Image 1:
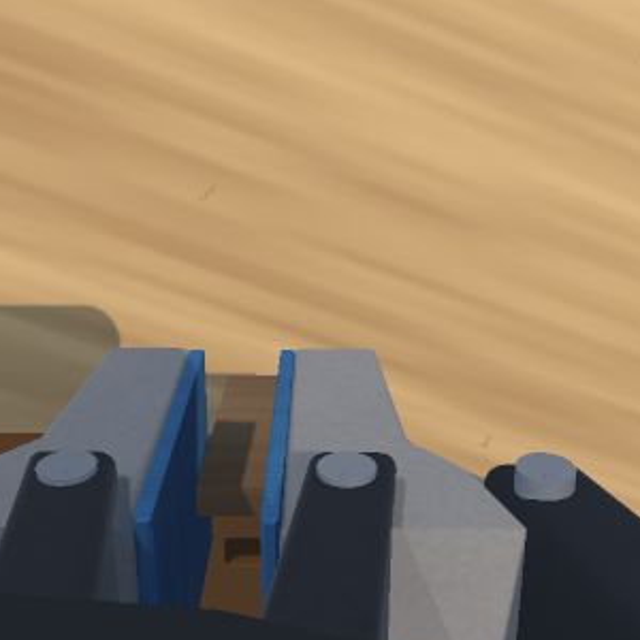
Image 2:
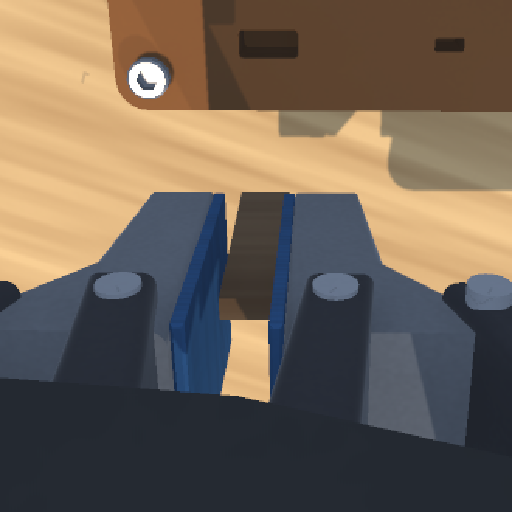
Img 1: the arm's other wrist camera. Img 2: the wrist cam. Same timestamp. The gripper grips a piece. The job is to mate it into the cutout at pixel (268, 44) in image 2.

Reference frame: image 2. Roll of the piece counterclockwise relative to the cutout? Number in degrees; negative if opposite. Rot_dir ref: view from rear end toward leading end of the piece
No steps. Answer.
0.0
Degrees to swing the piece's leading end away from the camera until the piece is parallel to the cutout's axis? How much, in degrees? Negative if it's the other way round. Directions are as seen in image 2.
2.0
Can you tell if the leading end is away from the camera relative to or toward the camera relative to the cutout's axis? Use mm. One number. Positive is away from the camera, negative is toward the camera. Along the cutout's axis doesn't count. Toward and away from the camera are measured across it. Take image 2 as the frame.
26
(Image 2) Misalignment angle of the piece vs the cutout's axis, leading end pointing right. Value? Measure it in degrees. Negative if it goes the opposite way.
-0.6
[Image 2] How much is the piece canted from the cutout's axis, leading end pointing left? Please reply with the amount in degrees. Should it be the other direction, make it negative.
0.6
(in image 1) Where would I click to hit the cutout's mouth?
(257,552)
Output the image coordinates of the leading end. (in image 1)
(258,386)
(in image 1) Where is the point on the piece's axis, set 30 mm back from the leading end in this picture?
(237,496)
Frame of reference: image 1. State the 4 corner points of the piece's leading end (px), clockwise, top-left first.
(228,375), (289,375), (289,398), (228,398)
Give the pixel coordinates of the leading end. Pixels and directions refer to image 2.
(266,201)
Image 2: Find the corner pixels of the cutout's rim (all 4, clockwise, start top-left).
(238,30), (297,30), (297,58), (239,58)
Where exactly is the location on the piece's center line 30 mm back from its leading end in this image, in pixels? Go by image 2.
(250,304)
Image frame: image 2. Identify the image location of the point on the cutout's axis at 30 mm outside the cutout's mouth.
(251,100)
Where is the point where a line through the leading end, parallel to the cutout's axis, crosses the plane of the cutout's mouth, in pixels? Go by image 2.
(266,197)
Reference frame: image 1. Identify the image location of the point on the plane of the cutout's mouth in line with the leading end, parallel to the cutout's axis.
(259,382)
